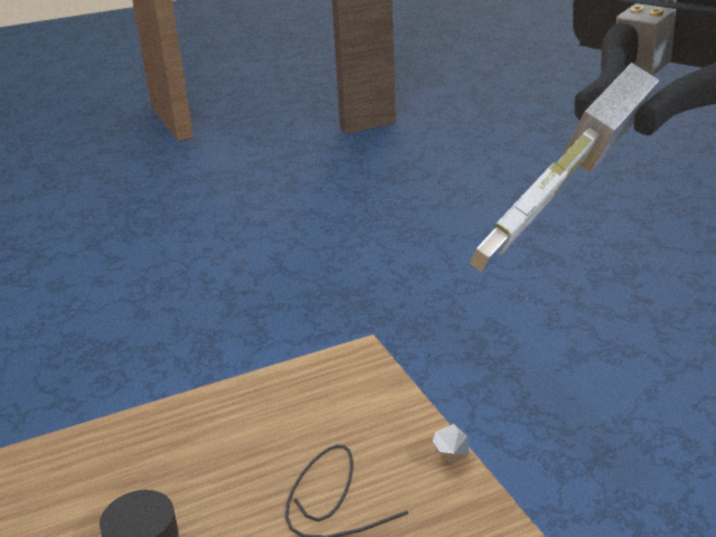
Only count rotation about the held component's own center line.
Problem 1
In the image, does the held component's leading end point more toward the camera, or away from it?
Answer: toward

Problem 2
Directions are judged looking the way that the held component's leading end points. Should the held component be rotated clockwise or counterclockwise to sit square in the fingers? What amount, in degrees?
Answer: clockwise, 25 deg

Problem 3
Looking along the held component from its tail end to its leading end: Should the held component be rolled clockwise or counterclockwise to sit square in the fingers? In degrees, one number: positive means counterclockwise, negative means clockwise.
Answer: -25
